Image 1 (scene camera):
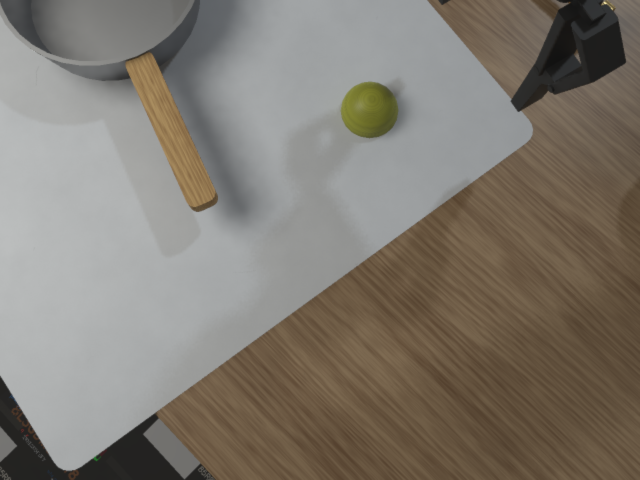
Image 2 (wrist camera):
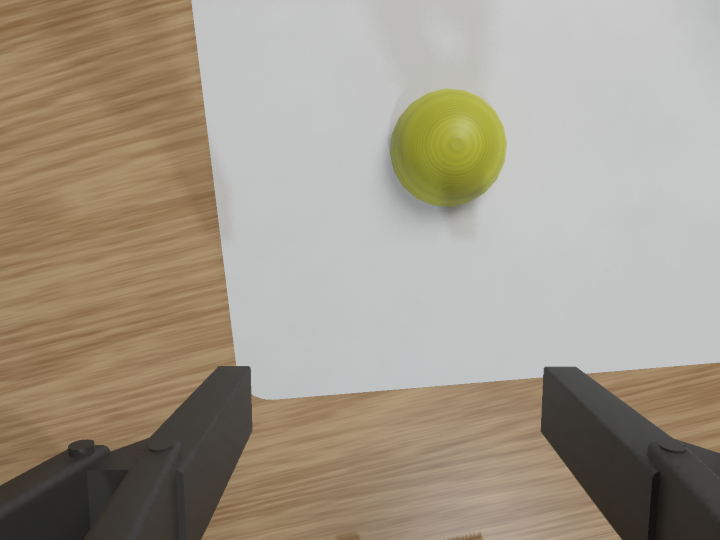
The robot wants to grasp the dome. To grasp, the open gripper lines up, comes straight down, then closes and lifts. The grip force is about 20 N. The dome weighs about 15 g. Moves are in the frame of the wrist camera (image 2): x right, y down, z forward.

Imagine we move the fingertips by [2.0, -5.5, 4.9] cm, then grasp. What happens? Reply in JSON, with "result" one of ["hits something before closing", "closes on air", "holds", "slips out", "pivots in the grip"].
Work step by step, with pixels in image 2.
Open fingertips: [327, 227] and [551, 227]
Their height above the table: 1.2 cm
Way in: clear.
Between the pads: nothing. They close 0.1 cm to the side of it.
Answer: {"result": "closes on air"}
